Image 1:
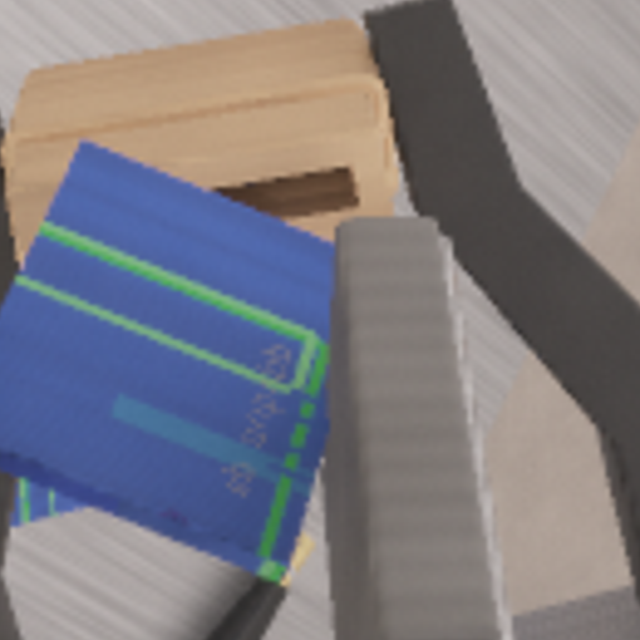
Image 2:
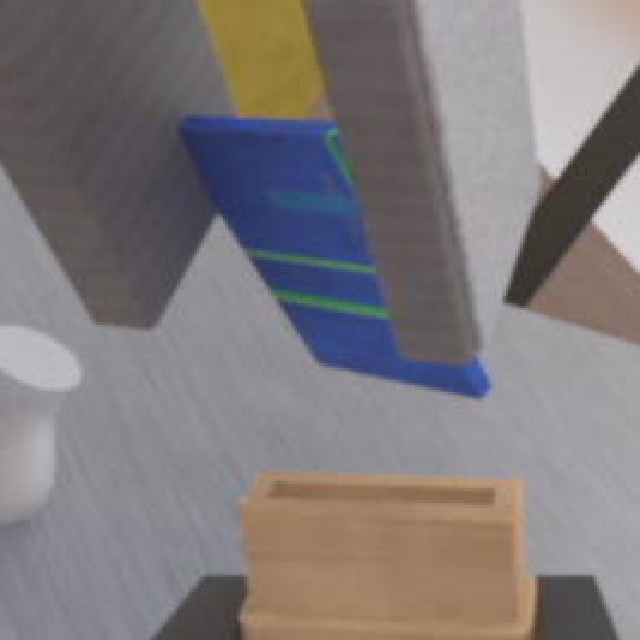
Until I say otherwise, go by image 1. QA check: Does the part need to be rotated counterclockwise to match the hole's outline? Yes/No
Yes
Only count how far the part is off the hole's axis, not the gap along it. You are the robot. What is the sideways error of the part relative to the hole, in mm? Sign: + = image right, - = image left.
+1.9 mm
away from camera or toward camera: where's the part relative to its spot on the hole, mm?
toward camera, 3.8 mm
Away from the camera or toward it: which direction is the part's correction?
Away from the camera.
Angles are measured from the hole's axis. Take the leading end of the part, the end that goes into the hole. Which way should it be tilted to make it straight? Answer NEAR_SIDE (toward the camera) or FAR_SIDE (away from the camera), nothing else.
FAR_SIDE
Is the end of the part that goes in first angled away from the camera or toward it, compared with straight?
toward
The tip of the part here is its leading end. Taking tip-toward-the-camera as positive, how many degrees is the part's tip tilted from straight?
22.5 degrees
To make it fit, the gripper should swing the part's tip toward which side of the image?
Left
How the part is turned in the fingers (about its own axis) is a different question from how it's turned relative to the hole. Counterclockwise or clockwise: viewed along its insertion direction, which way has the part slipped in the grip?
It has slipped clockwise in the grip.
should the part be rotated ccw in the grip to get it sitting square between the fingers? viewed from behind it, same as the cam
yes
